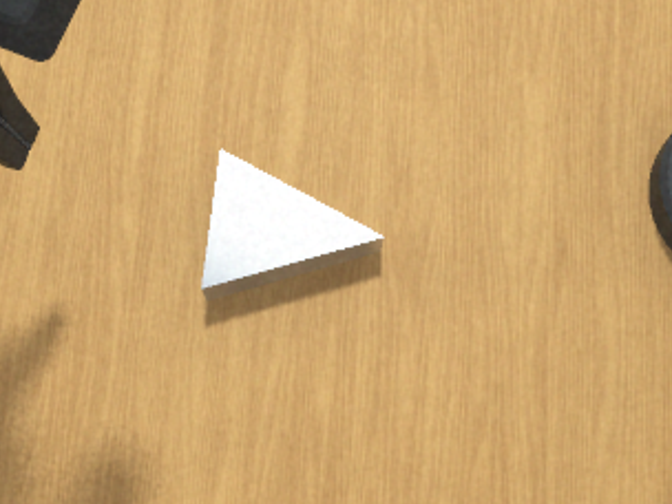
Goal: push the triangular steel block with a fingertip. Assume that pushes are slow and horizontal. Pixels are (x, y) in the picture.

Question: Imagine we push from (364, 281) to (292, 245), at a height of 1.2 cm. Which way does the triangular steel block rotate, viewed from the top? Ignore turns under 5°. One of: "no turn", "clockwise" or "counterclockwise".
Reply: counterclockwise
